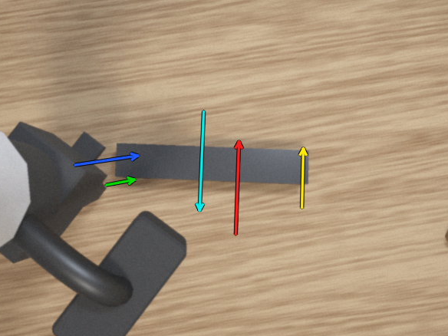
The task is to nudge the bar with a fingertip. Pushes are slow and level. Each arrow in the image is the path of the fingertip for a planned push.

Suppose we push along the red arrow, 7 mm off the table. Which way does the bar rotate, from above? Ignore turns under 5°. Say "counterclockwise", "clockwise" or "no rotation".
counterclockwise

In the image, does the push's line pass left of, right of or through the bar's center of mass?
Right of it

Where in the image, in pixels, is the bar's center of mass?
(212, 164)

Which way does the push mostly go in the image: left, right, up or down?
up

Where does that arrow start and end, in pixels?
From (235, 234) to (239, 141)
